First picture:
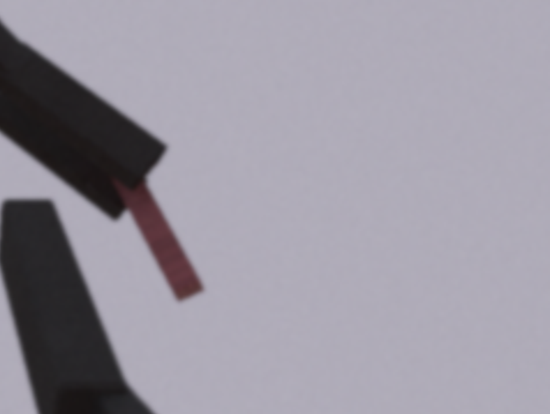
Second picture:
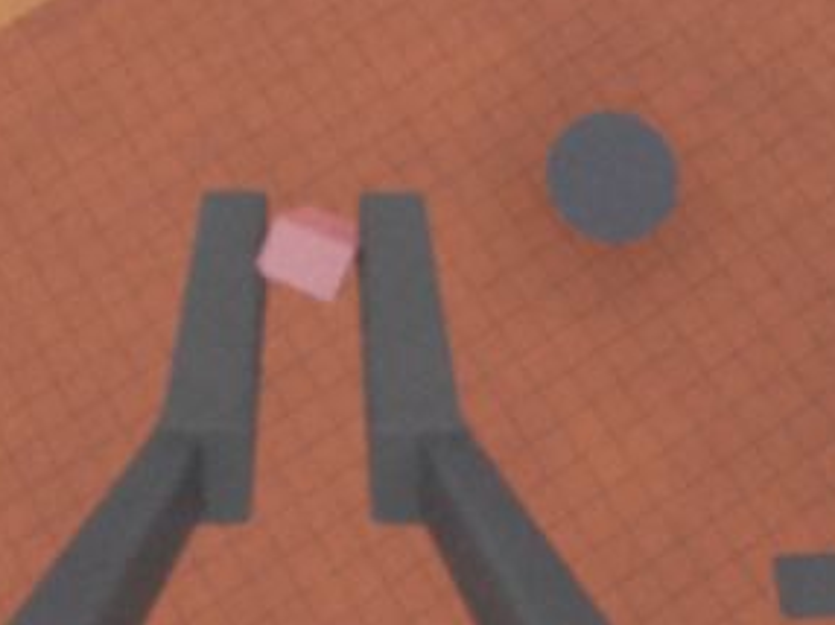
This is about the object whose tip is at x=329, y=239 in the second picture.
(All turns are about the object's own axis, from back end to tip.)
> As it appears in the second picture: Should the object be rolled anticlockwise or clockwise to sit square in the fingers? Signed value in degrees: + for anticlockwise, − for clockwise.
+22
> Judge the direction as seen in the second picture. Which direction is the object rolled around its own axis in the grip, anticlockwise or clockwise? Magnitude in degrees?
clockwise, 22 deg
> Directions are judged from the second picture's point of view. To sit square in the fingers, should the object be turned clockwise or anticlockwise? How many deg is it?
anticlockwise, 22 deg
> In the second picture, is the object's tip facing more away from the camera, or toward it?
away
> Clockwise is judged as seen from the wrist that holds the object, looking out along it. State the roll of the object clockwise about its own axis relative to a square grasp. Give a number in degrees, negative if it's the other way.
+22
